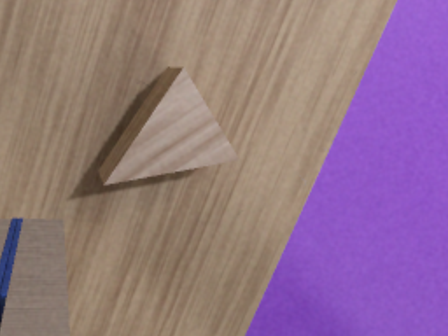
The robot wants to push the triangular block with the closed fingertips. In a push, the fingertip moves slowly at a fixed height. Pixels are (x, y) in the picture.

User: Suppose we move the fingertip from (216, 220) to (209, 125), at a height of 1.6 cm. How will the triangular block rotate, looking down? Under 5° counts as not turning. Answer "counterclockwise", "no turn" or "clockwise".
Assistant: counterclockwise
